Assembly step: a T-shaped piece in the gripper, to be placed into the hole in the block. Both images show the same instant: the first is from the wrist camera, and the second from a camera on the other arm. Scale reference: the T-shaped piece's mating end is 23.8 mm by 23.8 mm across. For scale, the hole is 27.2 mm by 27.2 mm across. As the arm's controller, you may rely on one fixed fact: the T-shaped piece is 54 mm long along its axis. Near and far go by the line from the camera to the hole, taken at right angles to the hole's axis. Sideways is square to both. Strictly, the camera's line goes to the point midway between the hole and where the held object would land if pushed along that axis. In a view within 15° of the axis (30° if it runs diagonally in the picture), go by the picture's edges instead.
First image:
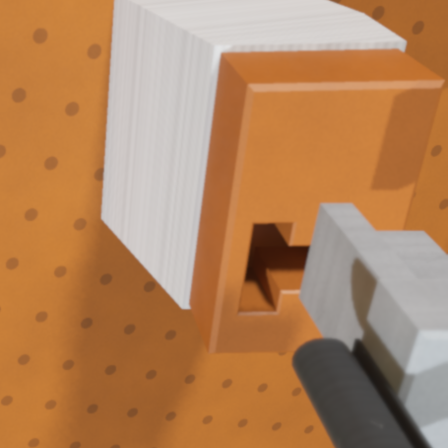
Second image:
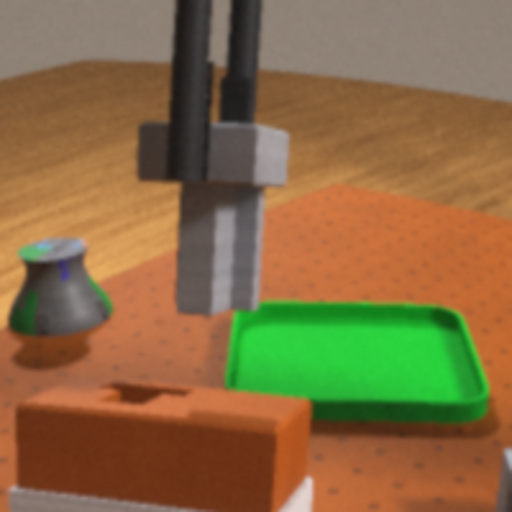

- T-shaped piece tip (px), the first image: x=362, y=250
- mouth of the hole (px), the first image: x=298, y=269
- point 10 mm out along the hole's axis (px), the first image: x=312, y=290
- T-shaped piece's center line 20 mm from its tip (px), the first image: x=403, y=301
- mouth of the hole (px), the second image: x=136, y=393
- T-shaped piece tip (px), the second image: x=207, y=310
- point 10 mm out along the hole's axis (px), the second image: x=137, y=361
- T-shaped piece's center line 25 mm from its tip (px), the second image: x=211, y=225
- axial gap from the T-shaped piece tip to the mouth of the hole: 27.3 mm
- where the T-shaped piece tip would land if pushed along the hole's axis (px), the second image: x=203, y=401
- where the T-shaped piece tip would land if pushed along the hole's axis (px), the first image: x=318, y=195
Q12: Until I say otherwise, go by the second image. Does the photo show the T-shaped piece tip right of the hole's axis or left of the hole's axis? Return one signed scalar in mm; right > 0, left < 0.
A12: 20.0
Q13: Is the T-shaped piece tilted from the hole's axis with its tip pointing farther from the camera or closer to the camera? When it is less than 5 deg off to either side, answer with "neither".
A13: neither
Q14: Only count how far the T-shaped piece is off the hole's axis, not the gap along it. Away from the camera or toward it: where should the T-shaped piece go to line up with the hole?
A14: Away from it
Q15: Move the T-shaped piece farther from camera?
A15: Yes
